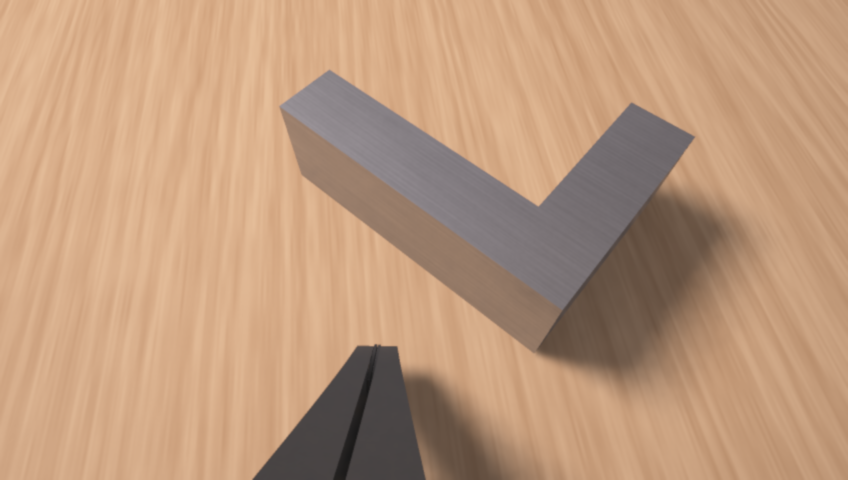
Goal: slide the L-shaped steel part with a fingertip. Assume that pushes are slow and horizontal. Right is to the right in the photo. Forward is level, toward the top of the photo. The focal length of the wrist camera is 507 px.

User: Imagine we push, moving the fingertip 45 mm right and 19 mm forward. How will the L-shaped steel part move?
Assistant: It slides, and turns counterclockwise by about 20° (seen from above).
